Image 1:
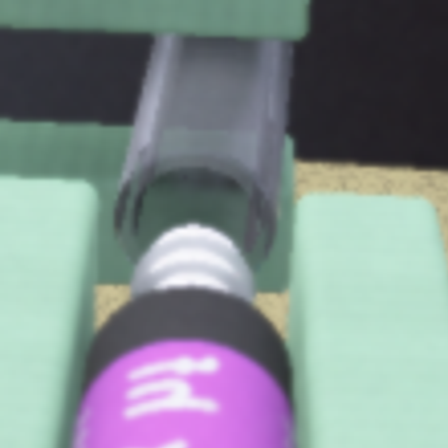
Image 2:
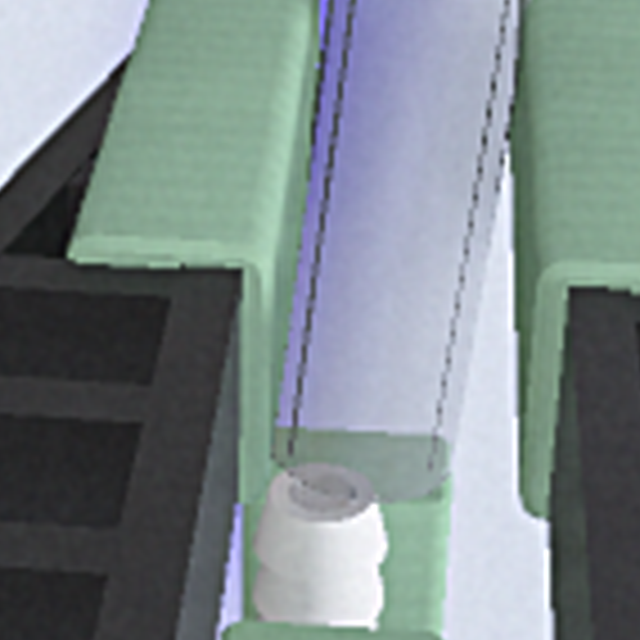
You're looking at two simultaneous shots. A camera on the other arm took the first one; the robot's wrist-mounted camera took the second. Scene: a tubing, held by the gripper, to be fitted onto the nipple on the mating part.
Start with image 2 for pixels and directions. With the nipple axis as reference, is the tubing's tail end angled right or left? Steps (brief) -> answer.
Leading end at (360, 456)
20 mm back along its center line: (408, 142)
If it were straight, that would be at (374, 146)
The difference has a component of 33.8 px right
At about 18.3 px/mm, that's 33.8 / 18.3 = 1.8 mm
Its tail end leans asin(1.8 / 20) = 5° that way, so its leading end points left
So: right

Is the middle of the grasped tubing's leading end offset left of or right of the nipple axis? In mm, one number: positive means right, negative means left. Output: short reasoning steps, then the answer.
Leading end at (360, 456), nipple at (321, 492)
Gap along the axis ≈ 2.7 mm
Pushed straight on, it lands at (358, 495)
Its miss has a component of 36.8 px right
Scale that way ≈ 16.97 px/mm
Offset = 36.8 / 16.97 = 2.2 mm
So: 2.2
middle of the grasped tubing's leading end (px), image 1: (195, 224)
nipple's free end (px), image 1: (193, 271)
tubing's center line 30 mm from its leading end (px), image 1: (223, 49)
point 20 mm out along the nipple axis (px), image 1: (199, 163)
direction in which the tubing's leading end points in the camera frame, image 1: [-0.10, 0.46, -0.88]
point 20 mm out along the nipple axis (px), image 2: (333, 189)
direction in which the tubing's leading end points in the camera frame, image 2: [-0.13, 0.92, 0.37]
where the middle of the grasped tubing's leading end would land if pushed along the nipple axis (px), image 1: (194, 240)

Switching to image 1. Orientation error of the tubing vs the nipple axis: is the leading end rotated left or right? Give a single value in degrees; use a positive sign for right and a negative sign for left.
-3
